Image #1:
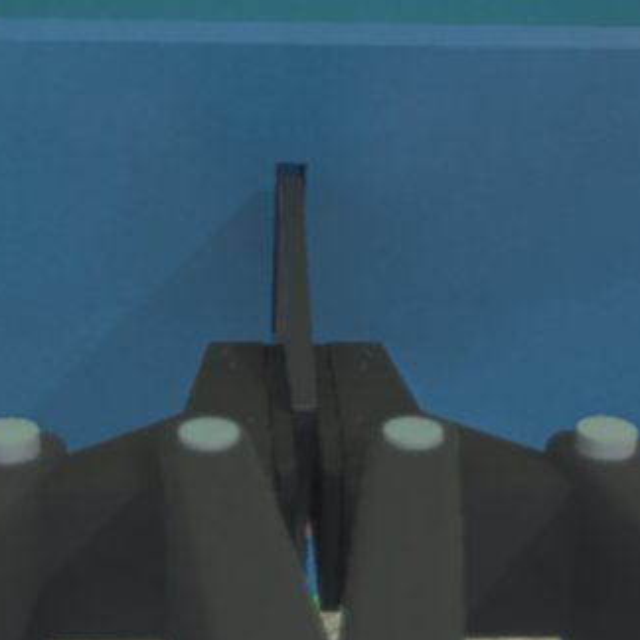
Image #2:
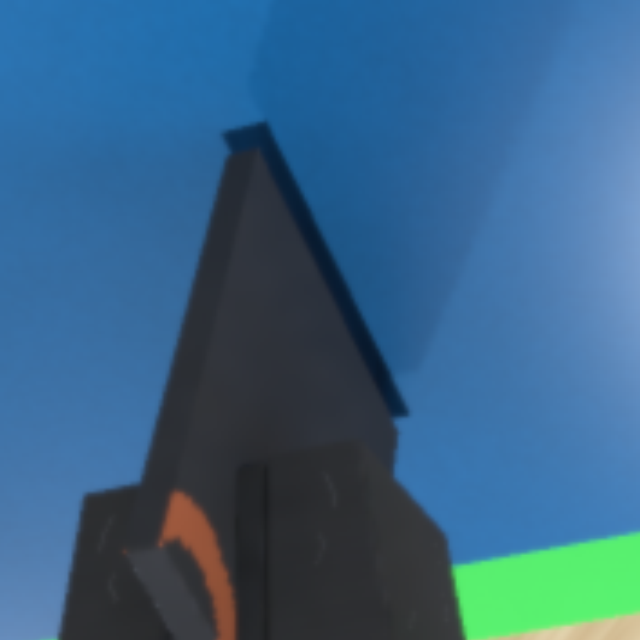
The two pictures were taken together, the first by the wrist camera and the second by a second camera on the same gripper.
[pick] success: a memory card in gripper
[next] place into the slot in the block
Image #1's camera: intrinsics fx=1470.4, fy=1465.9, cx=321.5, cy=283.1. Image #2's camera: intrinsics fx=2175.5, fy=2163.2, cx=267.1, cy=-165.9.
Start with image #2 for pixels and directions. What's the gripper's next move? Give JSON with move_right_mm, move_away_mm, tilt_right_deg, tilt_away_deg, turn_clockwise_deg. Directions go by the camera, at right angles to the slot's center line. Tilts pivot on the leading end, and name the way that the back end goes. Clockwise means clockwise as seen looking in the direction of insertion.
{"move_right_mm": 0.0, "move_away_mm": 0.0, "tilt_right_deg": 0, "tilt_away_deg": 0, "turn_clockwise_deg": 0}
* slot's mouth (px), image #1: (287, 258)
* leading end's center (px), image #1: (288, 269)
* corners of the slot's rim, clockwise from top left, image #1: (275, 162), (306, 163), (298, 345), (270, 345)
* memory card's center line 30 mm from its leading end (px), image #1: (298, 485)
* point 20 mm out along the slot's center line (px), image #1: (293, 393)
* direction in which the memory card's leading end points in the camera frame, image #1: [-0.05, -0.65, 0.76]
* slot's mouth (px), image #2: (319, 278)
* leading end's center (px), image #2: (315, 296)
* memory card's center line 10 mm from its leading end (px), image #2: (294, 407)
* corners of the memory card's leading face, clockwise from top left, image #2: (226, 153), (258, 145), (399, 430), (369, 436)
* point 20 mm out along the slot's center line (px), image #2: (275, 511)
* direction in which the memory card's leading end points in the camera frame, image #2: [0.14, -0.48, 0.87]
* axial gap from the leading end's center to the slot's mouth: 2 mm
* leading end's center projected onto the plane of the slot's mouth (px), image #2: (319, 278)
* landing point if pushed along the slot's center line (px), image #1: (287, 258)
